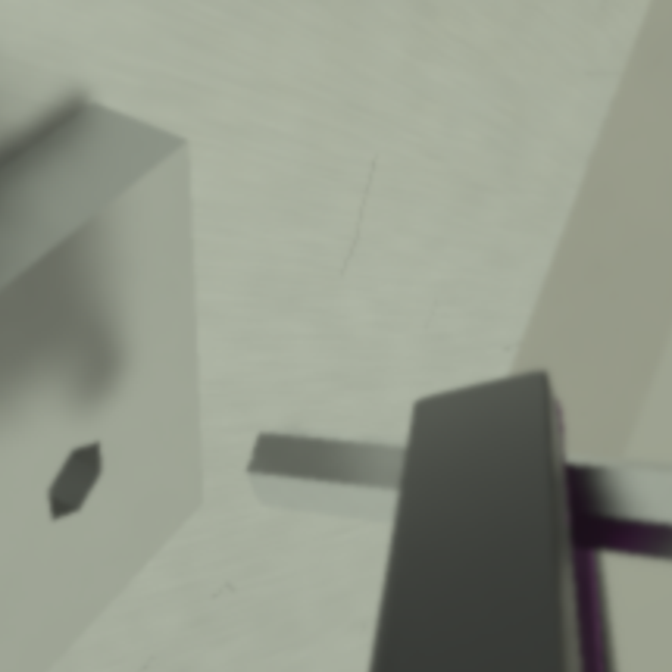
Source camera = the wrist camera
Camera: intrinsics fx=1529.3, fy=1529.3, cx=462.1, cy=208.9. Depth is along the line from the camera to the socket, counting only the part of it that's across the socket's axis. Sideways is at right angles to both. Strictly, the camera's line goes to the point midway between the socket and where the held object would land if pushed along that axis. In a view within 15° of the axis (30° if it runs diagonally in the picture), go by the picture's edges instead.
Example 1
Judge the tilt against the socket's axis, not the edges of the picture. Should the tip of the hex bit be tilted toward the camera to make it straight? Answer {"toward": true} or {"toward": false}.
{"toward": true}
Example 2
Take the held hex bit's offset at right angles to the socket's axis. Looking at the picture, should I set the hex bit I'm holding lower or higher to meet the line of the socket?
lower
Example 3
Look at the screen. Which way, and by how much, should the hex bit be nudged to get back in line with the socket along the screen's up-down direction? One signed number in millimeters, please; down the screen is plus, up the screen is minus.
+10 mm
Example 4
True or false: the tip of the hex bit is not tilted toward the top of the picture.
True
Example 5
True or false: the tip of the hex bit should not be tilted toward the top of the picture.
False
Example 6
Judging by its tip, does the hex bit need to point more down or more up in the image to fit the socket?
up
